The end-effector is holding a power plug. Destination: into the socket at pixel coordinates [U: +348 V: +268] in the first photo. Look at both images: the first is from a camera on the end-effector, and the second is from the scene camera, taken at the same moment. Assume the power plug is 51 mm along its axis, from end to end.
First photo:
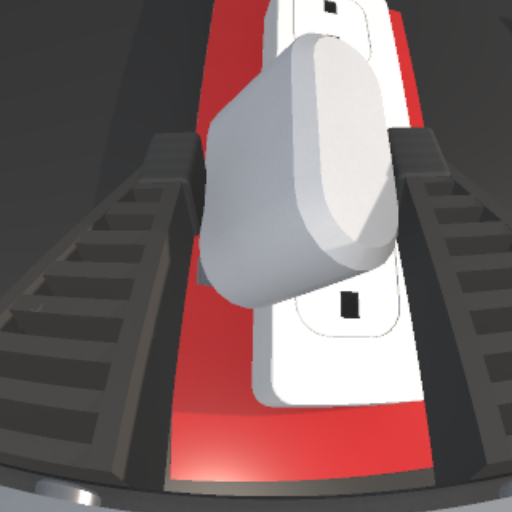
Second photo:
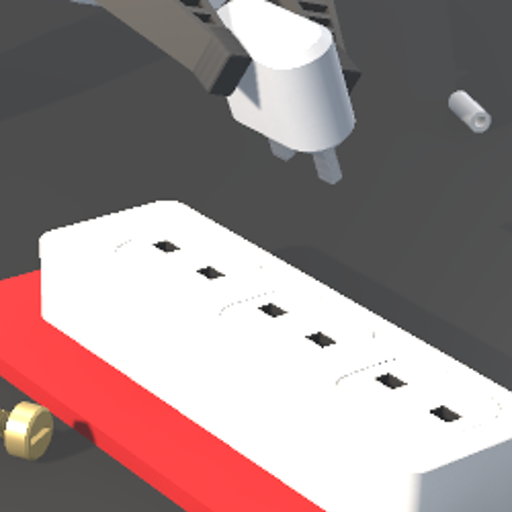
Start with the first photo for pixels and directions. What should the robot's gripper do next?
Swing the power plug's back end 20.9° left, pivoting on its tip. Shift the power plug 0.044 m right. Then guide it straight in.
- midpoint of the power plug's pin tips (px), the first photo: (206, 228)
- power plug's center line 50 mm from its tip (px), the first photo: (351, 132)
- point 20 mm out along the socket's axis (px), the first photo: (377, 246)
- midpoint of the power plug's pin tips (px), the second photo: (307, 167)
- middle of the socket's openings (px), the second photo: (188, 259)
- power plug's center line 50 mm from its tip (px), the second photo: (266, 28)
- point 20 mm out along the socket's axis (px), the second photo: (188, 197)
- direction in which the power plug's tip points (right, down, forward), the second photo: [0.23, 0.69, 0.69]
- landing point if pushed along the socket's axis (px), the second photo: (305, 225)
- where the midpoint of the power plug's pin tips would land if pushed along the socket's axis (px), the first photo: (198, 254)

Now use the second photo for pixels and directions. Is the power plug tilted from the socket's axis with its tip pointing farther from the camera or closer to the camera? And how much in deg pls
farther, 13.7°
